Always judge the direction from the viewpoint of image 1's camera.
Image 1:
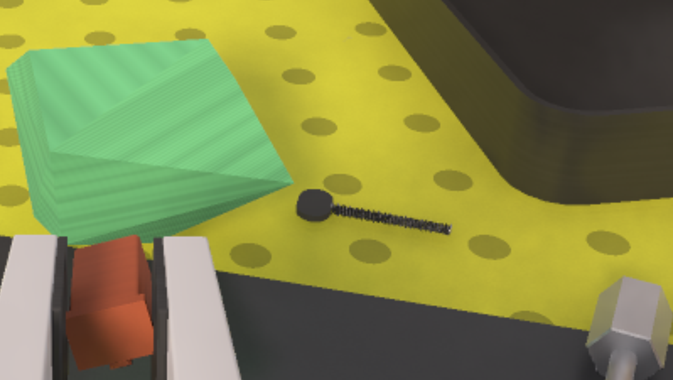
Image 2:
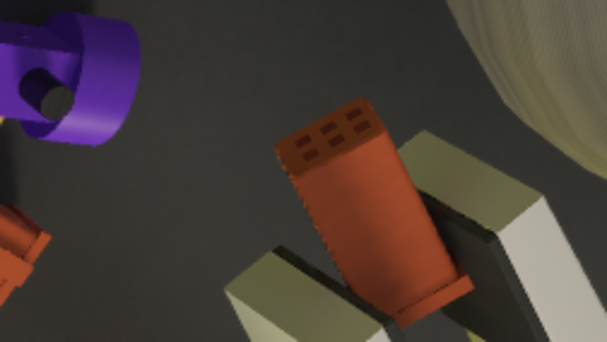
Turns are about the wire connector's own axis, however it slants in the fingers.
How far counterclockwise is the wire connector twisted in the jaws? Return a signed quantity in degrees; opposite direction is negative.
16
